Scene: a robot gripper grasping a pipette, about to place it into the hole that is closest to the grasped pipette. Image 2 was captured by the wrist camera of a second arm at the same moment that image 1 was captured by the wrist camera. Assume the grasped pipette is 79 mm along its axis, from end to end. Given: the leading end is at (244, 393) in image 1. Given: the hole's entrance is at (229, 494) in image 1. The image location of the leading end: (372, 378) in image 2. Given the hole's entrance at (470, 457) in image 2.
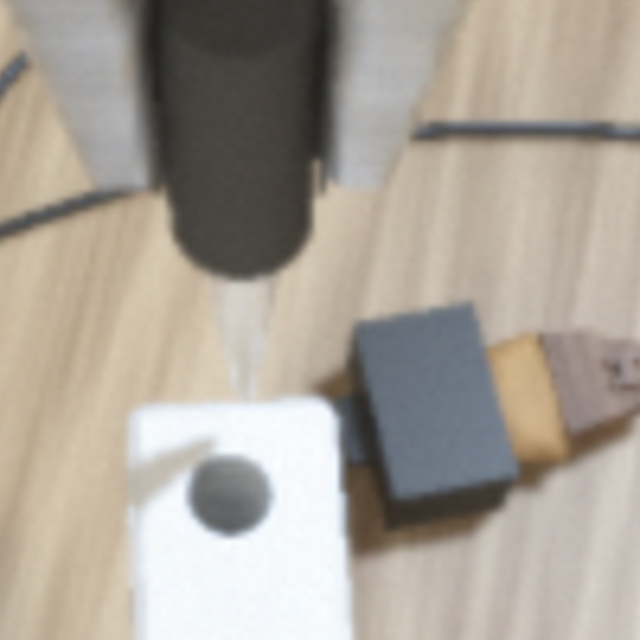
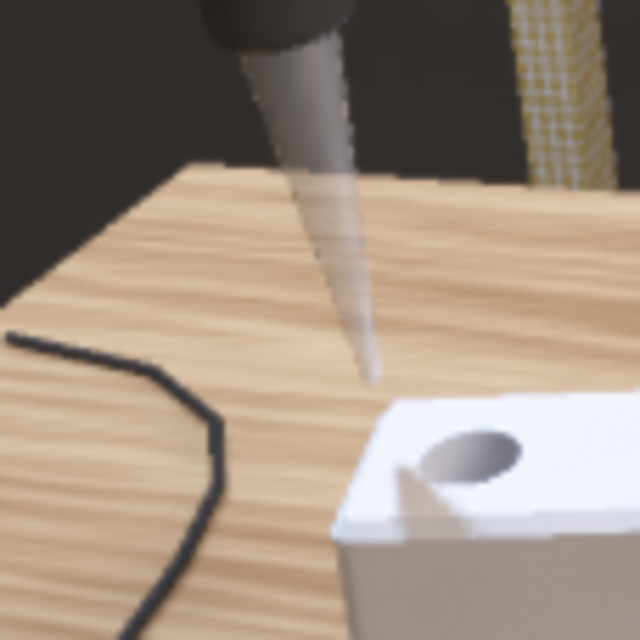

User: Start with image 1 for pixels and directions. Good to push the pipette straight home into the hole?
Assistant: Not yet. Tilt the pipette's top 4° toward the viewer, pivoting on its leading end. Move the pipette 1 mm to the left and 10 mm toward the viewer. Then slide it straight in.
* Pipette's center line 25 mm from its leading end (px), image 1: (242, 296)
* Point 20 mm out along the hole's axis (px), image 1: (231, 439)
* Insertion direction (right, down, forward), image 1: [-0.05, 0.34, 0.94]
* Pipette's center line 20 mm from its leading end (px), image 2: (331, 213)
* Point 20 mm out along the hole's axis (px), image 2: (447, 292)
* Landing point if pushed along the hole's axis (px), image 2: (383, 450)
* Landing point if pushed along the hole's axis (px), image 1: (242, 418)
